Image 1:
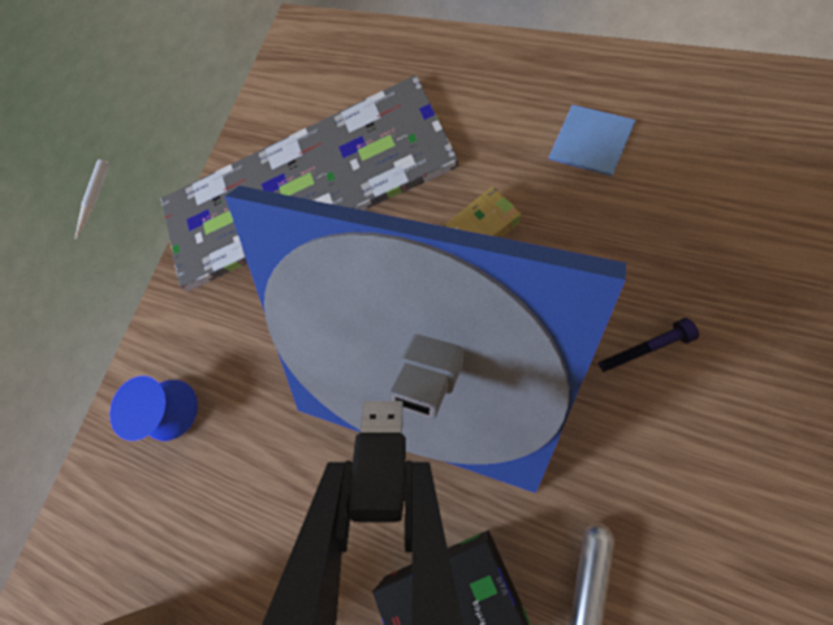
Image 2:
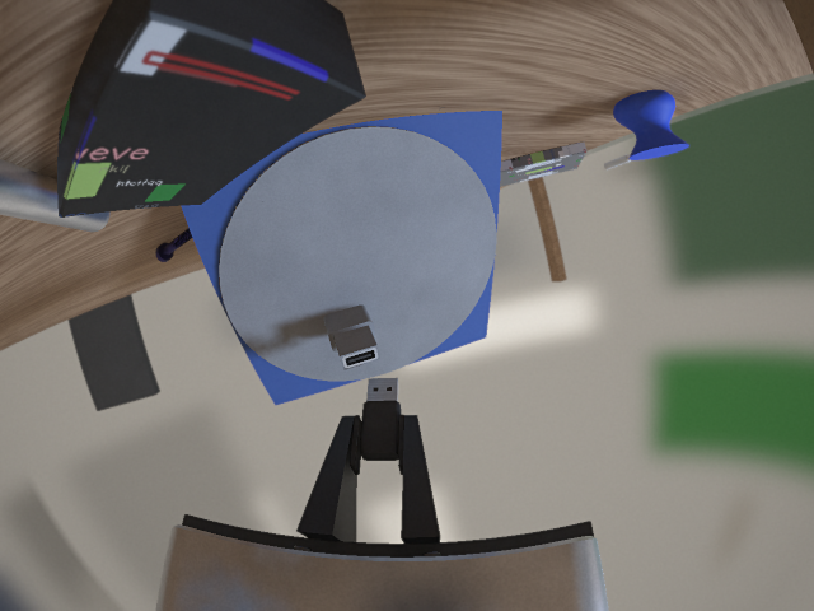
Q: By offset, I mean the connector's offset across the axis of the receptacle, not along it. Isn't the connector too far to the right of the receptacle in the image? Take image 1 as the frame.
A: No
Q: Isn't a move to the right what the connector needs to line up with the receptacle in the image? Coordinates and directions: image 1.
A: Yes
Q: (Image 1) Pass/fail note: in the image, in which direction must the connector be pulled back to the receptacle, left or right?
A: Right
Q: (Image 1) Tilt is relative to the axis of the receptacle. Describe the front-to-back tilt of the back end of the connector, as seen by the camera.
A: Leaning toward the camera
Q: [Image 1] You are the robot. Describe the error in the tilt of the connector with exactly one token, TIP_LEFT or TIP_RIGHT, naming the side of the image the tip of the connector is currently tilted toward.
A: TIP_LEFT
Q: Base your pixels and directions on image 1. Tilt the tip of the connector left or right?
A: Right
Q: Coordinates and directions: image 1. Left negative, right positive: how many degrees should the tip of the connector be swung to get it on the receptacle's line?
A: 19.3°
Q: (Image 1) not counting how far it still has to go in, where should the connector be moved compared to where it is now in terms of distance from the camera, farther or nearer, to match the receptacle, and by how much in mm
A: farther, 6.4 mm
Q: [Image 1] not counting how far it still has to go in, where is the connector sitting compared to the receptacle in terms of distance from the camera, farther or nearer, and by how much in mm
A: nearer, 6.4 mm
